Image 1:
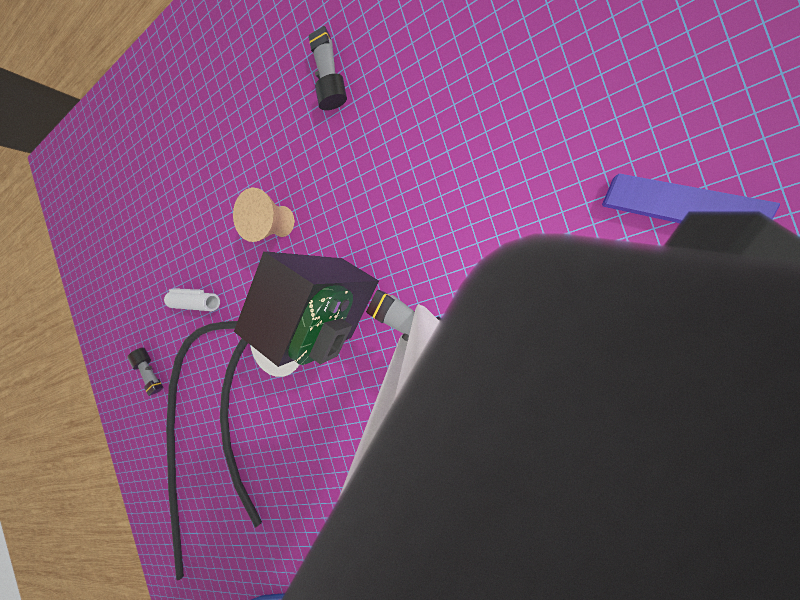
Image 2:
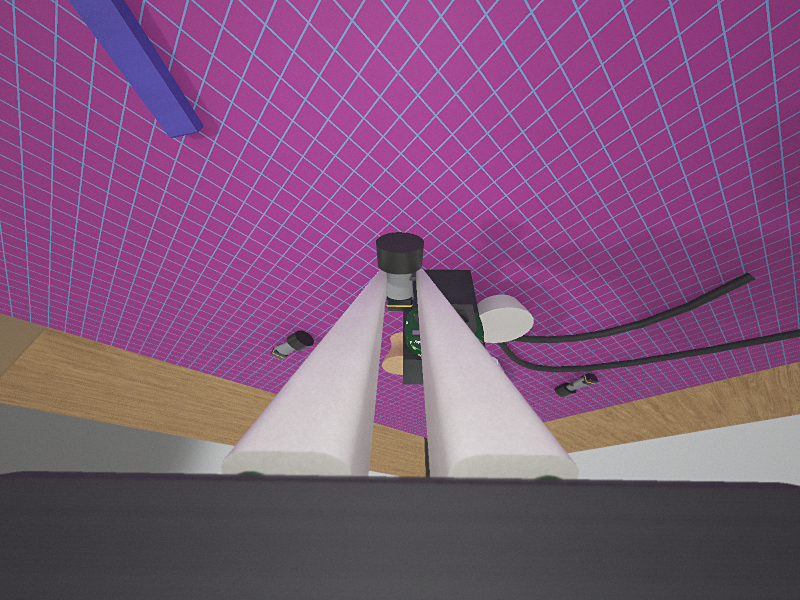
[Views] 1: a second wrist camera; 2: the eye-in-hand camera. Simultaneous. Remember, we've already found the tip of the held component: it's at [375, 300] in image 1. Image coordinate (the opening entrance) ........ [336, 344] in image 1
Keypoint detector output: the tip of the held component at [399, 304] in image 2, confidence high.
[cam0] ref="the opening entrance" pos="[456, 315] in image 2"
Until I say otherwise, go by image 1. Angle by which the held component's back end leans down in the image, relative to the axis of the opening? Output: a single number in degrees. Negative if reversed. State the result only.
1
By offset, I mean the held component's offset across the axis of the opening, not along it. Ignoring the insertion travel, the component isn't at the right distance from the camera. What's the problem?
It's too close to the camera.
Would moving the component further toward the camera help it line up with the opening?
No
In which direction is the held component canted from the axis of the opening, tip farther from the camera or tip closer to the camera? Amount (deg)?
farther, 2°
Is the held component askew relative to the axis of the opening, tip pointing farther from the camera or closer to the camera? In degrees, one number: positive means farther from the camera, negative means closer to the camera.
2
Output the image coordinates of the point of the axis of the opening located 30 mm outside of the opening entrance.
[383, 377]
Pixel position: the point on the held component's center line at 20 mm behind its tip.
[408, 322]
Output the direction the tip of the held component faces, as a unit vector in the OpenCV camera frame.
[-0.81, -0.51, 0.30]
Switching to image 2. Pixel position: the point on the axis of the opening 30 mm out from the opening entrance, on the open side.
[465, 277]
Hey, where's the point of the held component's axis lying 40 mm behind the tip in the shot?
[399, 247]
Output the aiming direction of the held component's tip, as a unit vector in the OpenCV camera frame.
[-0.01, 0.61, 0.79]
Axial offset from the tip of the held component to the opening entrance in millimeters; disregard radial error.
7.9 mm
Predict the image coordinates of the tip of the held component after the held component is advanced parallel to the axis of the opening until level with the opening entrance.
[399, 313]
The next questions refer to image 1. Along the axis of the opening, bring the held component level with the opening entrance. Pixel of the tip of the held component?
[362, 292]
